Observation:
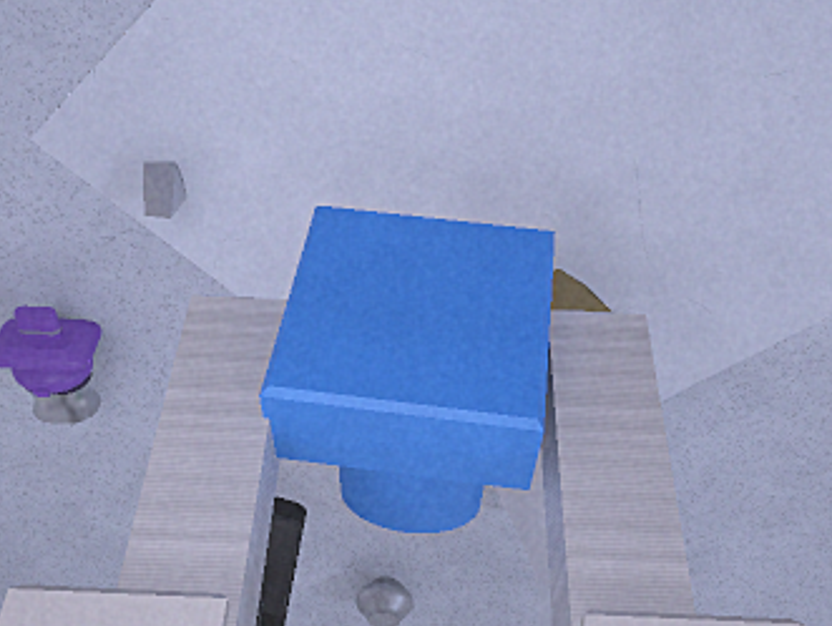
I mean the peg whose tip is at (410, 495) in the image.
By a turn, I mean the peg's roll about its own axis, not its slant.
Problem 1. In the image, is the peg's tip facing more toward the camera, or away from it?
Away
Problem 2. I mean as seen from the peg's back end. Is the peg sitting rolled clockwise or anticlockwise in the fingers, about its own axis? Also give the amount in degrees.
Clockwise, 6°
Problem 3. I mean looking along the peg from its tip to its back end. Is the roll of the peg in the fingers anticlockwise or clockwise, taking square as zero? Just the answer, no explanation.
Anticlockwise
